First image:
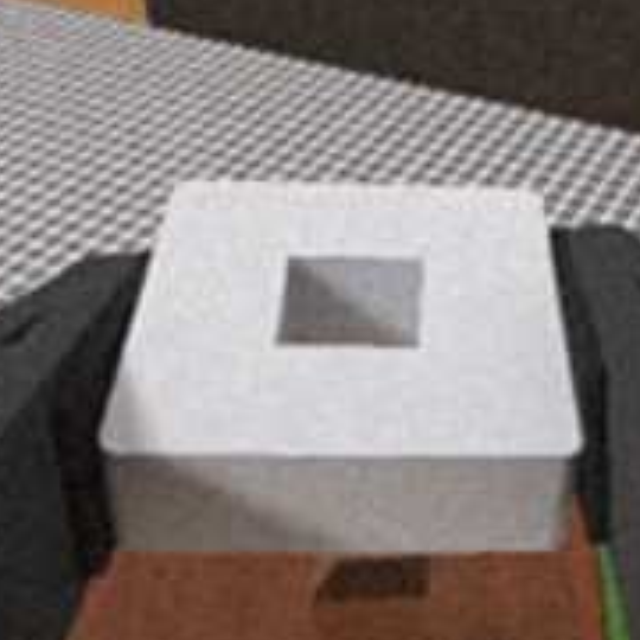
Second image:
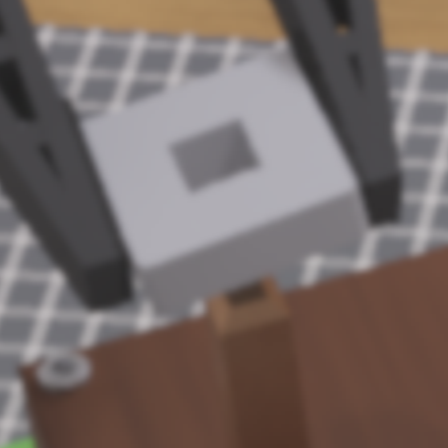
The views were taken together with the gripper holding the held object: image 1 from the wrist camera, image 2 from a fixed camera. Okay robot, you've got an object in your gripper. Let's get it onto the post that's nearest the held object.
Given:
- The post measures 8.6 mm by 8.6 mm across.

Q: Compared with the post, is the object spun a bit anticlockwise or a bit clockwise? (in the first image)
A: anticlockwise
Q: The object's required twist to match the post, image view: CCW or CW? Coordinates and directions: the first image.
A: CW
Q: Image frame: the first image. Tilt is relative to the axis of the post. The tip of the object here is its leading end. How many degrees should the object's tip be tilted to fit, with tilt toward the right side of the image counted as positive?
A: 5.6°
